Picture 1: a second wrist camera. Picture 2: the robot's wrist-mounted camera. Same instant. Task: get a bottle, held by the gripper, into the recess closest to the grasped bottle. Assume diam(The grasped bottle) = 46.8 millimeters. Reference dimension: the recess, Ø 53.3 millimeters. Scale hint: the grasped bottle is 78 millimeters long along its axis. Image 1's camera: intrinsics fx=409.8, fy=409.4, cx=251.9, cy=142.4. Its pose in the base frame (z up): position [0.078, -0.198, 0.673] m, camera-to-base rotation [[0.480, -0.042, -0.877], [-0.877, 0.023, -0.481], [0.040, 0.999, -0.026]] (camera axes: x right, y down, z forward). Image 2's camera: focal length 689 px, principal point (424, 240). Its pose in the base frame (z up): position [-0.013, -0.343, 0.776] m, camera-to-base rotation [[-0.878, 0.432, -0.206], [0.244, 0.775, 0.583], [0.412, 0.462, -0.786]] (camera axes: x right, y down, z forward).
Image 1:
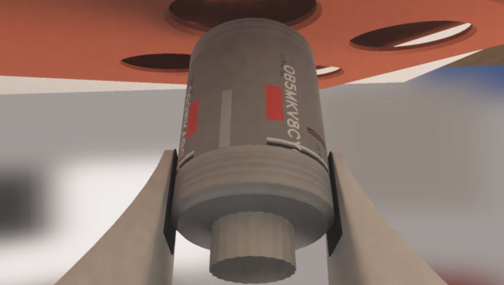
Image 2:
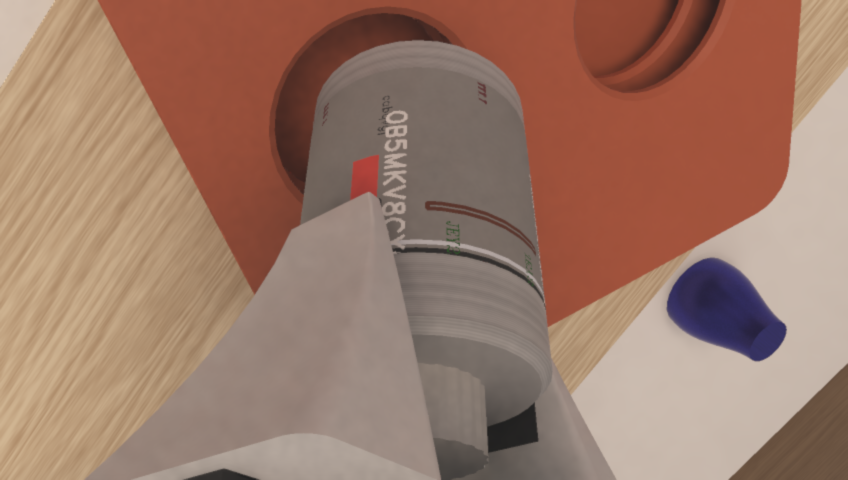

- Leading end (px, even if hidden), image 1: (252, 65)
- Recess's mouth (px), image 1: (243, 17)
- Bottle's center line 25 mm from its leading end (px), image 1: (252, 116)
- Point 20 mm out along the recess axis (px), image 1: (245, 72)
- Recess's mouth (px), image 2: (382, 124)
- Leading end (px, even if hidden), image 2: (419, 118)
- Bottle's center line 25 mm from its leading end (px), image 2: (418, 204)
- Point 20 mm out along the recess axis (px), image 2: (414, 153)
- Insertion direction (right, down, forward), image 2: [-0.41, -0.46, 0.79]
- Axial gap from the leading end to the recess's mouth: 16.1 mm
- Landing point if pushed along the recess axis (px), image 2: (392, 97)
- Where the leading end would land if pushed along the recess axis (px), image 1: (250, 23)
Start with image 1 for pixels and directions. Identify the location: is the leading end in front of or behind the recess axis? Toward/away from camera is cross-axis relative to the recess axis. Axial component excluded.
Behind
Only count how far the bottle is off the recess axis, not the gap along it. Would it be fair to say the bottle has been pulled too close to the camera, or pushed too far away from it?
pushed
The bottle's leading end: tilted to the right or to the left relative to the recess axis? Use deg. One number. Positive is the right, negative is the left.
+2
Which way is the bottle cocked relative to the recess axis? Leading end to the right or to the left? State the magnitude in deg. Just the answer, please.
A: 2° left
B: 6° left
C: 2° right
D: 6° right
C
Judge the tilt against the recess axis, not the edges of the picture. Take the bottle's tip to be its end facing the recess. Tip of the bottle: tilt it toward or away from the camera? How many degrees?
Toward, 34°
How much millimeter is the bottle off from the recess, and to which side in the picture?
2.7 mm to the right
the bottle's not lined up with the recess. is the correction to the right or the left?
to the left
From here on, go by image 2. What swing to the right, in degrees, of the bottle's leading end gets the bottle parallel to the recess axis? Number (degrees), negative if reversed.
-22
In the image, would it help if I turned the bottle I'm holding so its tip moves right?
No
